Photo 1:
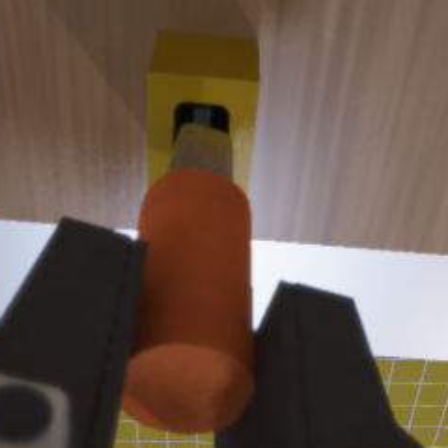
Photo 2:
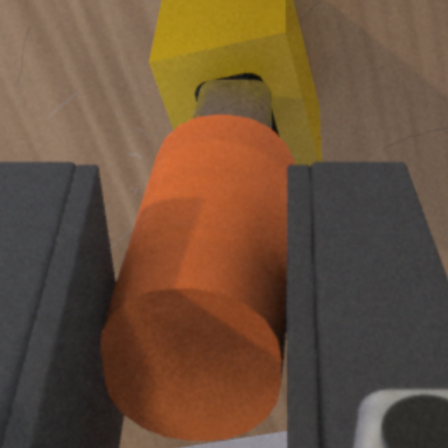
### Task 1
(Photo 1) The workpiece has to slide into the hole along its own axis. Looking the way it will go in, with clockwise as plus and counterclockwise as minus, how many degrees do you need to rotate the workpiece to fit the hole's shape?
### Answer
-13°
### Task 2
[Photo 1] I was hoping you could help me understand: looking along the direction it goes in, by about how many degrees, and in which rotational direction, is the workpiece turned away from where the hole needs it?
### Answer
13° clockwise
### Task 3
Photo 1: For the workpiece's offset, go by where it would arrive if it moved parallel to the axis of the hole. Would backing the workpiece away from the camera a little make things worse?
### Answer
Yes
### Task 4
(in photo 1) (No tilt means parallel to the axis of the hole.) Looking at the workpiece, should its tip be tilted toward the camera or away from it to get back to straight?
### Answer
away
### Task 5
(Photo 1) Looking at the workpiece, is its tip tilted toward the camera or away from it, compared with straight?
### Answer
toward
